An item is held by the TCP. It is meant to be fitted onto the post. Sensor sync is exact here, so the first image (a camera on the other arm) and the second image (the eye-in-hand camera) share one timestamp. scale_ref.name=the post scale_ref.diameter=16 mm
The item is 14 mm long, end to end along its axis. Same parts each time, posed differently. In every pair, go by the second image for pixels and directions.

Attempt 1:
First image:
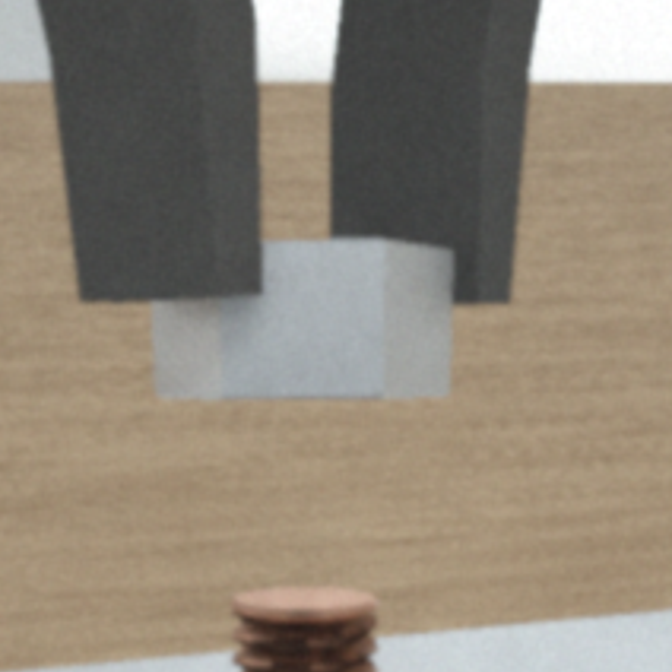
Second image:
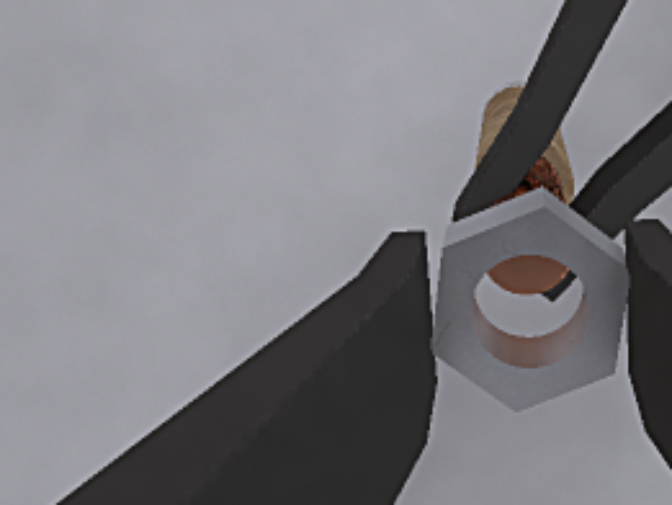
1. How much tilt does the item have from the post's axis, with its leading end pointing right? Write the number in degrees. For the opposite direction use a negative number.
0.0
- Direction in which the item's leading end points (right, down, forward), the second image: [-0.04, -0.30, 0.95]
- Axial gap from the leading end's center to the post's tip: 20.2 mm

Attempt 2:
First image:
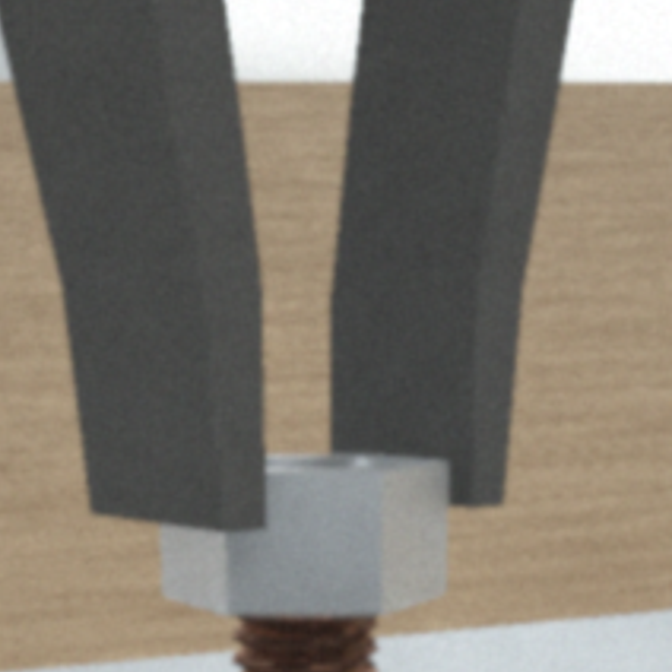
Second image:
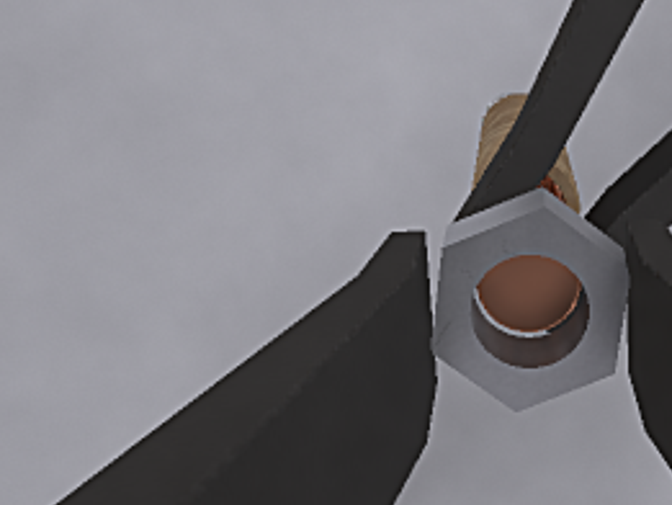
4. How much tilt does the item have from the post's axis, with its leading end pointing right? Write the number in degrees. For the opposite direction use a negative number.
0.0
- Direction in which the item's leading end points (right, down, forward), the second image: [-0.04, -0.30, 0.95]
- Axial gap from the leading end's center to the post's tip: 0.2 mm
